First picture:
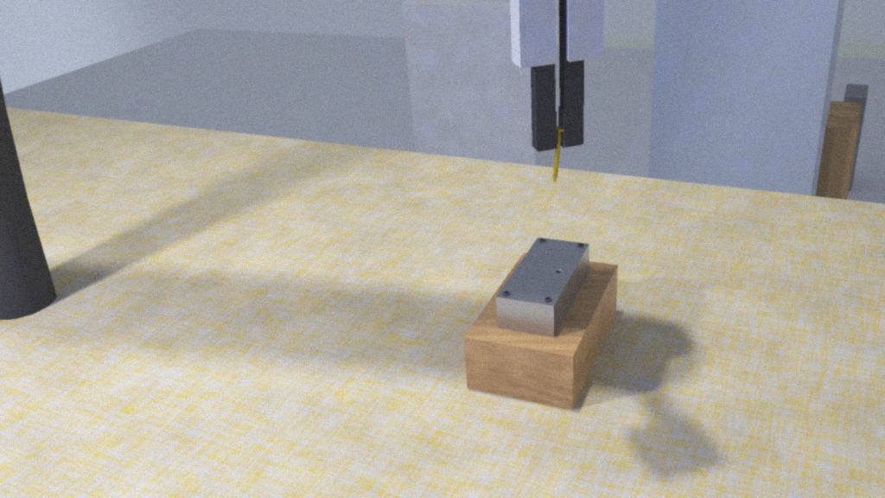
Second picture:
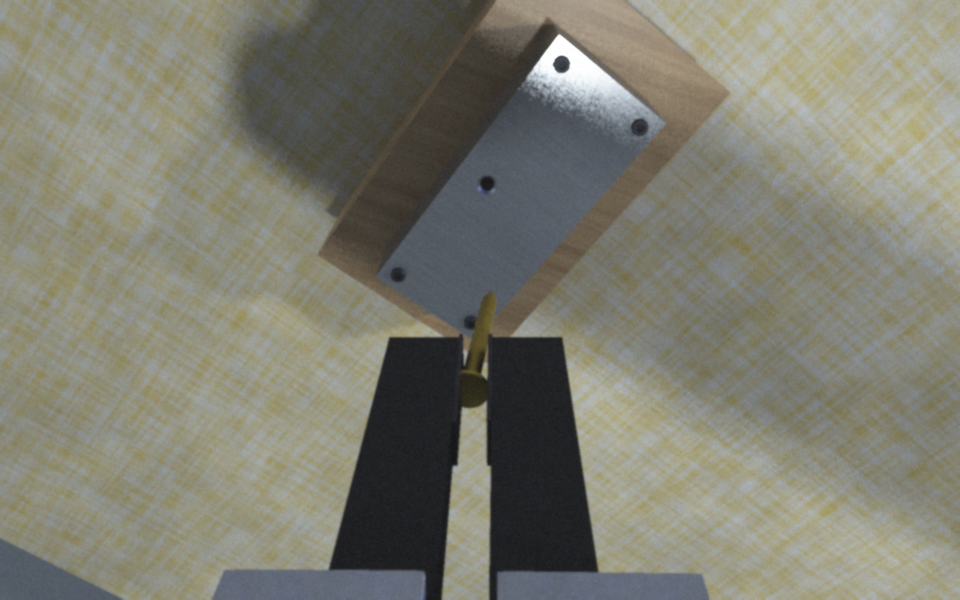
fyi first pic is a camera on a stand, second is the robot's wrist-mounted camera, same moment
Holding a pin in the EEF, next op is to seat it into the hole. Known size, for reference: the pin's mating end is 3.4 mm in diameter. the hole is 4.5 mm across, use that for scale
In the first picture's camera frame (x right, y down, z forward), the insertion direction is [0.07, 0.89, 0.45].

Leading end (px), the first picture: x=554, y=183
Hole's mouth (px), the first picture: x=558, y=271
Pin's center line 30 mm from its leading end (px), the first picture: x=558, y=140
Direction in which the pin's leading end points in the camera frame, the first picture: [-0.03, 0.90, 0.44]
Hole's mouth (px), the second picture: x=487, y=185
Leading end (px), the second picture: x=491, y=291
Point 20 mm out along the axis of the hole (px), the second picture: x=486, y=208
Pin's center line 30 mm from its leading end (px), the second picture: x=474, y=364
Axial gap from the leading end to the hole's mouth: 67.1 mm
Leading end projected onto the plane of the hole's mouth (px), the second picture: x=493, y=190
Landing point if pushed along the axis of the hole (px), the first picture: x=555, y=270
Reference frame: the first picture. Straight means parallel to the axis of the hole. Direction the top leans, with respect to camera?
Away from the camera.
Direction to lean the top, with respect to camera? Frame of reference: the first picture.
Toward the camera.
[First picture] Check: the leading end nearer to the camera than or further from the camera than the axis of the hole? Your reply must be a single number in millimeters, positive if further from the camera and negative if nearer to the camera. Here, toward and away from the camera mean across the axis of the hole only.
1.0
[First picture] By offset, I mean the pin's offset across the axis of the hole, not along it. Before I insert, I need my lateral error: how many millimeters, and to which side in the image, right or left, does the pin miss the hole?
2.5 mm, left
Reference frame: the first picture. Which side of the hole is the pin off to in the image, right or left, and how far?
Left, 2.5 mm
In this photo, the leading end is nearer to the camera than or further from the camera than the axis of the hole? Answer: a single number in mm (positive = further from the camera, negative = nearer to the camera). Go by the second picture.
1.8
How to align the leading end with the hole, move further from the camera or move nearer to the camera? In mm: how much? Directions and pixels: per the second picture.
Nearer, 1.8 mm
